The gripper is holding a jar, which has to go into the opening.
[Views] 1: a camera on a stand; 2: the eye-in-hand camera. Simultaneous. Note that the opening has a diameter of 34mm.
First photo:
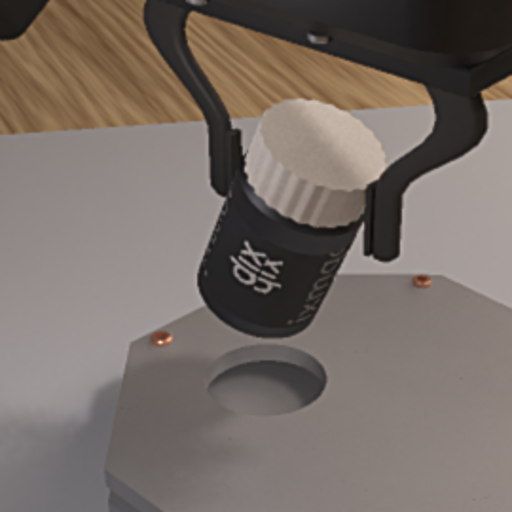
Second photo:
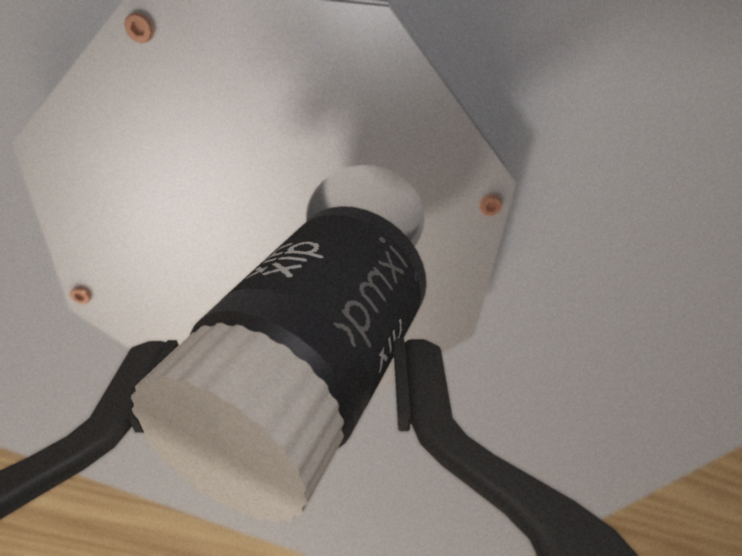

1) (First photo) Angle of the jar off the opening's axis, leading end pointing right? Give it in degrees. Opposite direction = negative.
-17.5
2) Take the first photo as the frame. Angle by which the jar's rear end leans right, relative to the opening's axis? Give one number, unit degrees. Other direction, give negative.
17.5
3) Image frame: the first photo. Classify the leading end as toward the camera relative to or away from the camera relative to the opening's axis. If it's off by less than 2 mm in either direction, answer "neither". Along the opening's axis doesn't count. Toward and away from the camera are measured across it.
Toward
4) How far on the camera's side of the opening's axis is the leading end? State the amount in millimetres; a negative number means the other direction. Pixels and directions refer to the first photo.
3
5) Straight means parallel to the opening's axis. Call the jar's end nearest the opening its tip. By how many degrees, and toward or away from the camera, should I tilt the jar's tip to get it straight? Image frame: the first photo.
15.2 degrees, toward the camera.
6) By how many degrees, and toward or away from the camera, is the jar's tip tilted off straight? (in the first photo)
15.2 degrees, away from the camera.
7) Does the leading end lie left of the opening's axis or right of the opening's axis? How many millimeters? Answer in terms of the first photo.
Left, 2 mm
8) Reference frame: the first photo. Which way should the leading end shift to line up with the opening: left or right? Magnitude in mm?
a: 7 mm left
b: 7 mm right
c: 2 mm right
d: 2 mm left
c
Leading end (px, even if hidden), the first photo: (256, 295)
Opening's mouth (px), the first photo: (266, 378)
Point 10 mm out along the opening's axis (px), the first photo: (265, 349)
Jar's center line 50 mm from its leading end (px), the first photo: (318, 156)
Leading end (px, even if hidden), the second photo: (362, 266)
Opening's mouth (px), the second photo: (365, 221)
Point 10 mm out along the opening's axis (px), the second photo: (364, 239)
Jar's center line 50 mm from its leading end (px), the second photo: (232, 433)
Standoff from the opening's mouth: 29 mm
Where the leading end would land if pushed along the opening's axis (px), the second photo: (363, 209)
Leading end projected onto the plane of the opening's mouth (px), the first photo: (257, 385)
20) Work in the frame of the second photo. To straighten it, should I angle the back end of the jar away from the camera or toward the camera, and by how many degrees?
Toward the camera, 1.7 degrees
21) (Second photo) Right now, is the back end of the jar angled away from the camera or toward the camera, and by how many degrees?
Away from the camera, 1.7 degrees
